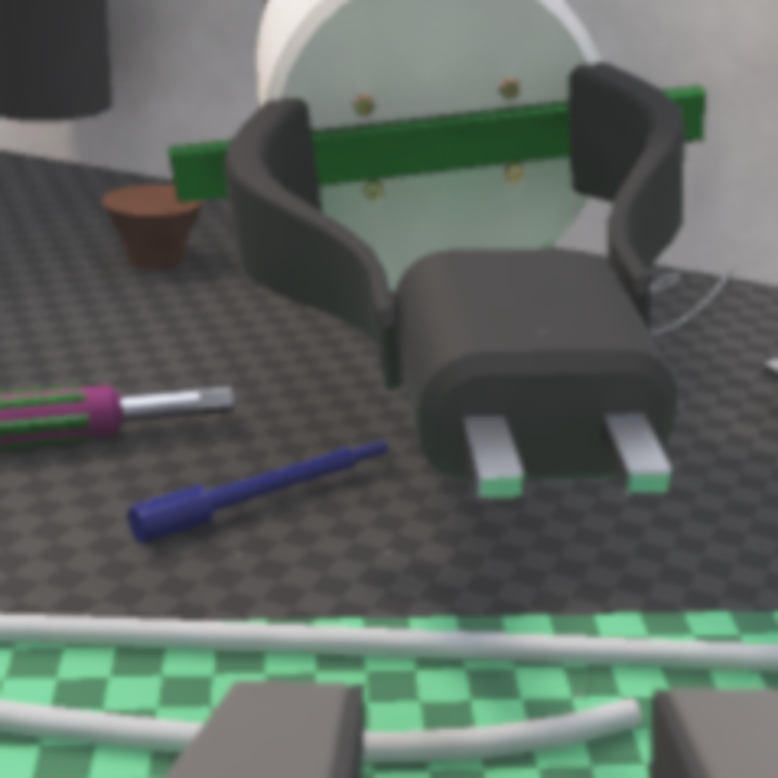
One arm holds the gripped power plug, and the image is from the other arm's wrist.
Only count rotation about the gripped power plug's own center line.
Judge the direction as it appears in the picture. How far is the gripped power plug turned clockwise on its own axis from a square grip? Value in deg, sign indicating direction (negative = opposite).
+8
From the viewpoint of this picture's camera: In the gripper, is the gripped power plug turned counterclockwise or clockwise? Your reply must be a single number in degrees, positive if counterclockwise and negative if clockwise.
-8
